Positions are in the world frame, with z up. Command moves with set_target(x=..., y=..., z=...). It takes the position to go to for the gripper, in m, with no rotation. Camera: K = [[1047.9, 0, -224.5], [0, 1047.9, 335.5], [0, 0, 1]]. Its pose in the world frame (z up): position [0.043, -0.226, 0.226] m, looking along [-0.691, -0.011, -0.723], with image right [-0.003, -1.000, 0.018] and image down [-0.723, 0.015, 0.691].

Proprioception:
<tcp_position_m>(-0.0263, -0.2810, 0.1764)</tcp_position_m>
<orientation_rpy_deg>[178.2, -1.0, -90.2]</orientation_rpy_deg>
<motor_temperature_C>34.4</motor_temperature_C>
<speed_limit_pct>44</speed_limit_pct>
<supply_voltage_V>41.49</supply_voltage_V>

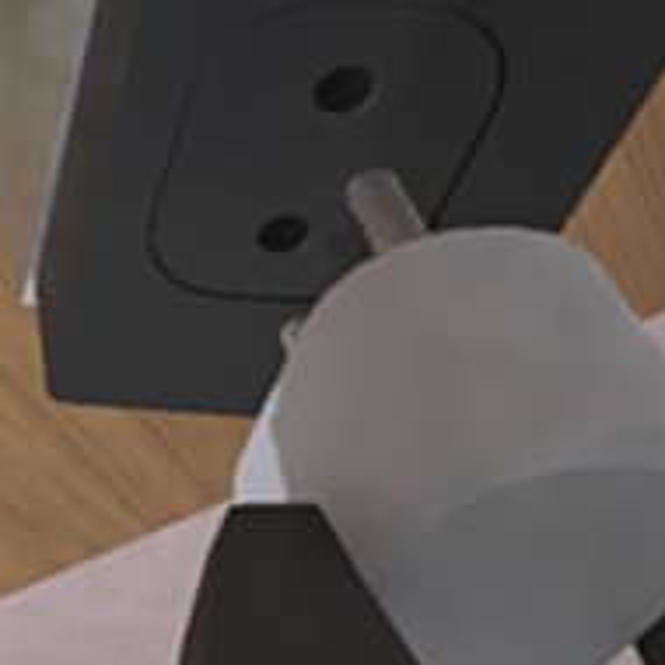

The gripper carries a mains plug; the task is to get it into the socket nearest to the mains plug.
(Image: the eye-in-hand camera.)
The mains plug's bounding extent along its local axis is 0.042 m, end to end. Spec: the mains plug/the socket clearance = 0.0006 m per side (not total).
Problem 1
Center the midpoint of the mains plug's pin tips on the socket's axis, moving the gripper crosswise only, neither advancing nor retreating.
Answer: set_target(x=-0.0239, y=-0.2815, z=0.1765)
